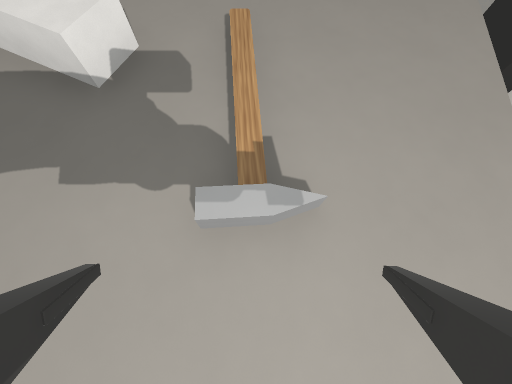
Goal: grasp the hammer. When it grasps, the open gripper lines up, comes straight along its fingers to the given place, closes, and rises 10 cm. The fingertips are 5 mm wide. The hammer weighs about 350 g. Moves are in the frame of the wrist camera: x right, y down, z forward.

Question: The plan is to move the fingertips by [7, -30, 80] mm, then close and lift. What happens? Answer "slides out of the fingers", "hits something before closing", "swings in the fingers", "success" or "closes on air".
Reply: success
